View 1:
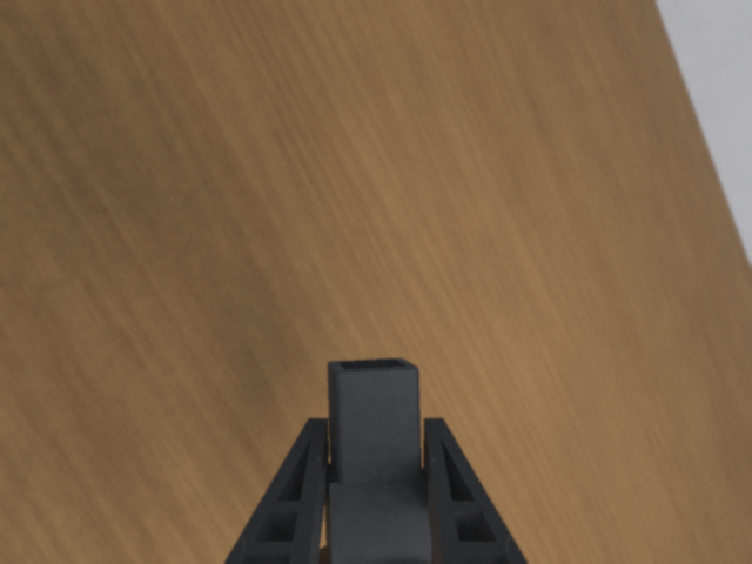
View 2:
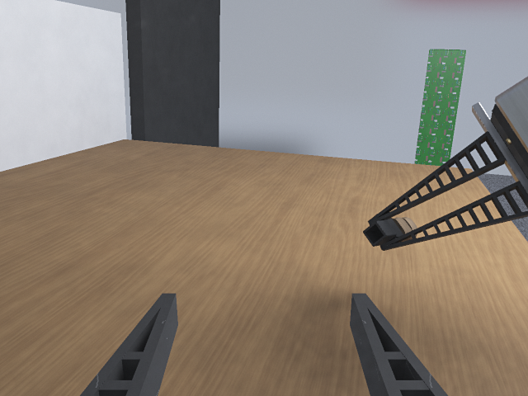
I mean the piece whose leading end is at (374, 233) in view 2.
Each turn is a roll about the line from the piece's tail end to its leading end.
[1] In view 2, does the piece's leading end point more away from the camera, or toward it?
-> Toward
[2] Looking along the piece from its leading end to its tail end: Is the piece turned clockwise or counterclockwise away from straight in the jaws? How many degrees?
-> Counterclockwise, 10 degrees
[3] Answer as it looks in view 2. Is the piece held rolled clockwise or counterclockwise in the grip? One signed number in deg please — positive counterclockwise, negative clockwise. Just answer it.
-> 10
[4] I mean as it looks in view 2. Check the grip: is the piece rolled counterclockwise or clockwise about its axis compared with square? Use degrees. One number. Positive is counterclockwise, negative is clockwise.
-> 10
